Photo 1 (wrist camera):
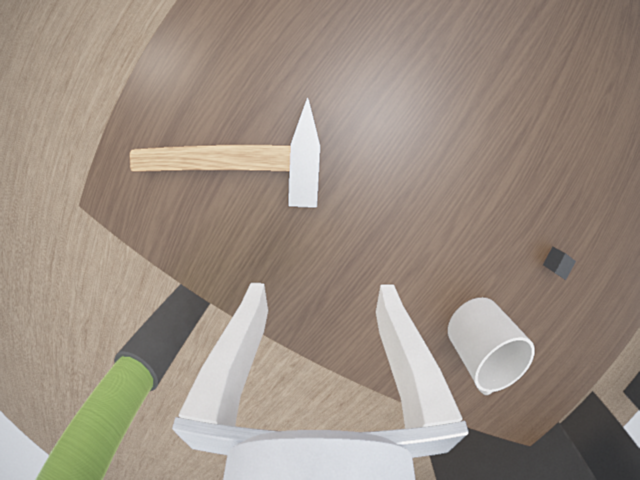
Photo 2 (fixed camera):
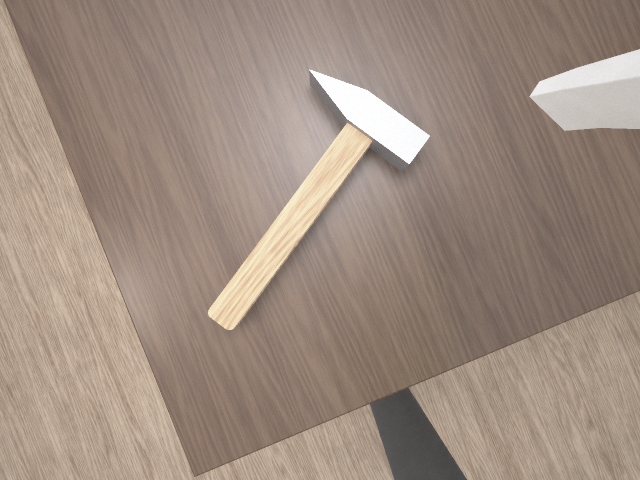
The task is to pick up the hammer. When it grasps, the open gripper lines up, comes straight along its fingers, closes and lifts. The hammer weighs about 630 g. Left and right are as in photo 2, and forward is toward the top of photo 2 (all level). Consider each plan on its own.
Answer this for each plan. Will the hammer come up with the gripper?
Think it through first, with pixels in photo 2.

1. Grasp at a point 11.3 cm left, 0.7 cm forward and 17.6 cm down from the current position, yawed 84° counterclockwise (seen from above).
Open fingertips: [290, 118] and [346, 165]
Their height above the table: 0.8 cm
Way in: a finger hits the hammer at [363, 153].
Answer: No.

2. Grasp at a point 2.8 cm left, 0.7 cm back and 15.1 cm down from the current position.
Open fingertips: [402, 184] and [446, 118]
Their height above the table: 3.4 cm
Way in: clear.
Between the pads: nothing. They close 0.5 cm short of it.
Answer: No.

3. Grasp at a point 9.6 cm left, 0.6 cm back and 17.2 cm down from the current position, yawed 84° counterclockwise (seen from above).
Open fingertips: [309, 132] and [366, 180]
Their height above the table: 1.2 cm
Way in: clear.
The fingers overlap it by 1.2 cm from their tips.
Width at the pads: 2.6 cm
Once gripped, the pads press on it head-on.
Weight: about 630 g
Center of mass: [364, 134]
The pads can hold that.
Answer: Yes.
